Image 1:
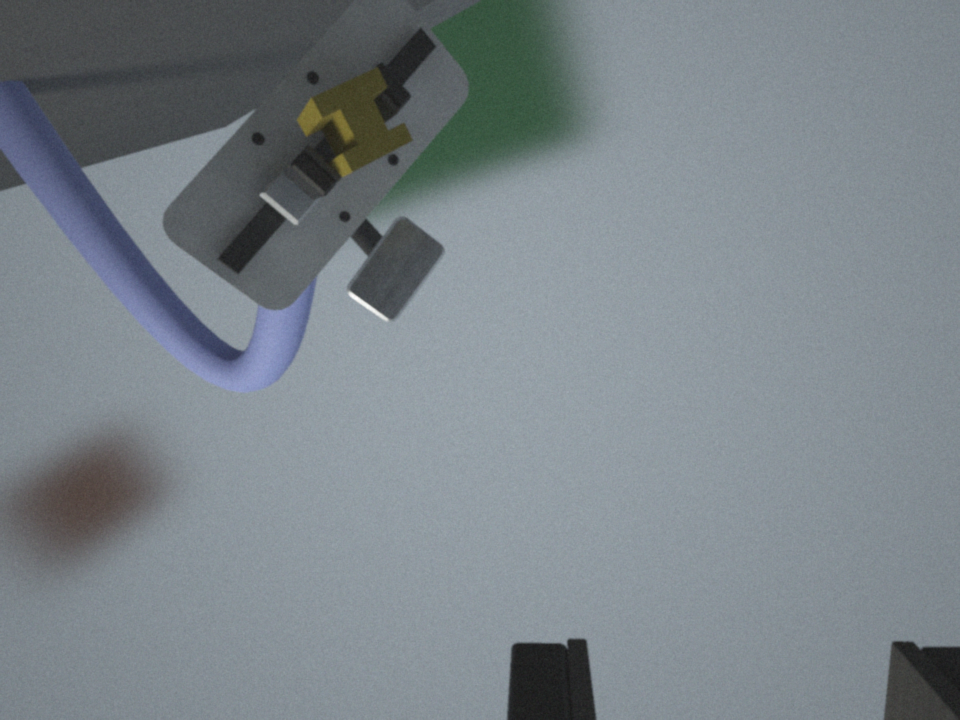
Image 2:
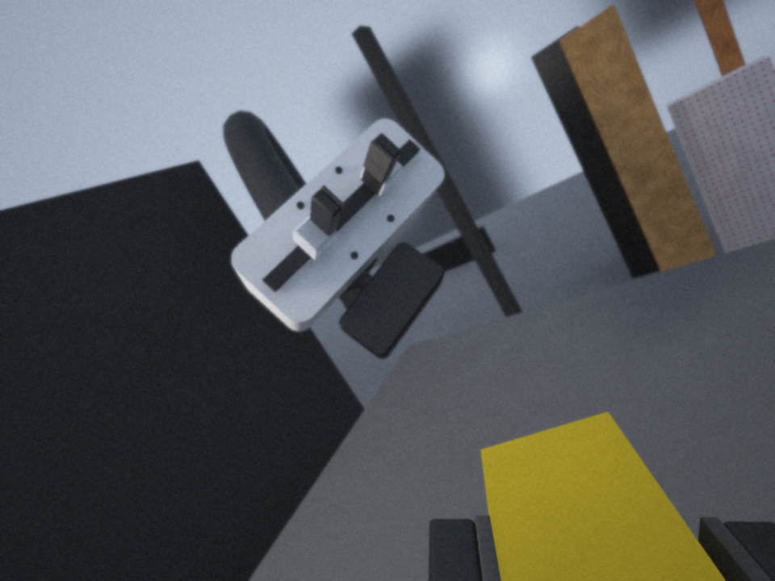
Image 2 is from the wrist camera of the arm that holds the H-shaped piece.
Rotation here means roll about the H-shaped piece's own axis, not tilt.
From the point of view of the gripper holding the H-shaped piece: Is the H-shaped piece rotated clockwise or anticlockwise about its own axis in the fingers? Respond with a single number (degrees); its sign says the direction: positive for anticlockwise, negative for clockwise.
20
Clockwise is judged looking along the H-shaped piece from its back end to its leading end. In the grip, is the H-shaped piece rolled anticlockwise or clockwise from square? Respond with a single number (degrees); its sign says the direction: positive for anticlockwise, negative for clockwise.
20
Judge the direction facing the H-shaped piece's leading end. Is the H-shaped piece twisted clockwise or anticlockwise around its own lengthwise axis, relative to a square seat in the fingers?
Clockwise
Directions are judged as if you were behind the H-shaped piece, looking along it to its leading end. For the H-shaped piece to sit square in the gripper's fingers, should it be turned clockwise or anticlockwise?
Clockwise
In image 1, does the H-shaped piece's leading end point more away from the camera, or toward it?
Toward
